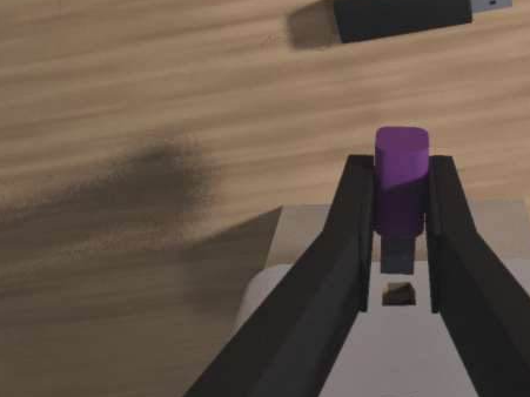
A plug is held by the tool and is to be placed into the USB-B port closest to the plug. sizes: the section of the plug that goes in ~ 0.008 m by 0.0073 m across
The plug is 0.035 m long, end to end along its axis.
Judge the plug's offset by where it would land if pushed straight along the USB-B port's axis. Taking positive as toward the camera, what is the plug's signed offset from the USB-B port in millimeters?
+0.9 mm

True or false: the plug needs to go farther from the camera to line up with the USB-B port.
True

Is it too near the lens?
Yes

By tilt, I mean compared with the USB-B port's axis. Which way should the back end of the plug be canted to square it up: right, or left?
It should be canted left.

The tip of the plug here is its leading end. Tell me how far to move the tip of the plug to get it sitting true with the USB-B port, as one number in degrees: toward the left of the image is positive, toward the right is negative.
-4°
